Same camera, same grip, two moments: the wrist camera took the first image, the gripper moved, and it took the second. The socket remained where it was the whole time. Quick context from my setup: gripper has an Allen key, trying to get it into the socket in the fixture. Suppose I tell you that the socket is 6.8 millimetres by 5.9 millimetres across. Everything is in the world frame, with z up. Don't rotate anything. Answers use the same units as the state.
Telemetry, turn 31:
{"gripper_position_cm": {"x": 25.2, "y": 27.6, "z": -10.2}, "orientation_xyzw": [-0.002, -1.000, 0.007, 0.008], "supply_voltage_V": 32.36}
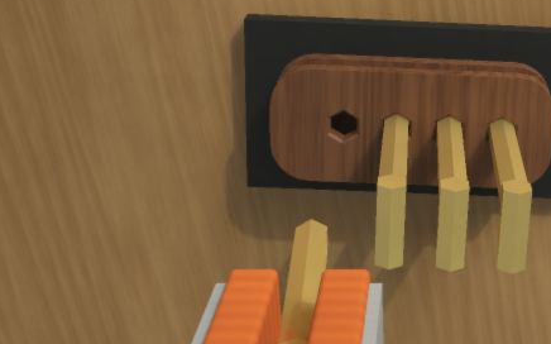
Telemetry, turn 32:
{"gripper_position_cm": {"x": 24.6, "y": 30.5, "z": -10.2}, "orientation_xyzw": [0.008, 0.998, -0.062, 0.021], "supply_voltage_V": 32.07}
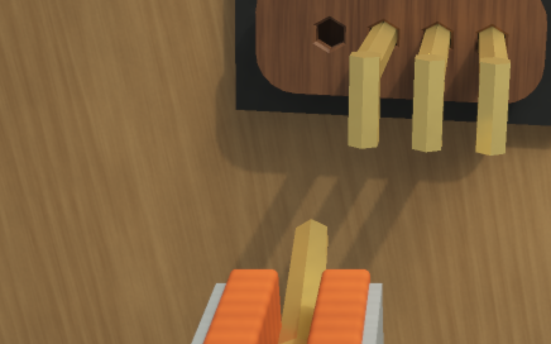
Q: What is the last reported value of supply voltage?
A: 32.07 V

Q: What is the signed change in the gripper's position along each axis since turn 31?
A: {"x": -0.6, "y": 2.9, "z": 0.0}

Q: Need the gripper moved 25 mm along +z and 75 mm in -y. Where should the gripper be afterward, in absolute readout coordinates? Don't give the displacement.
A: {"x": 24.6, "y": 23.0, "z": -7.7}
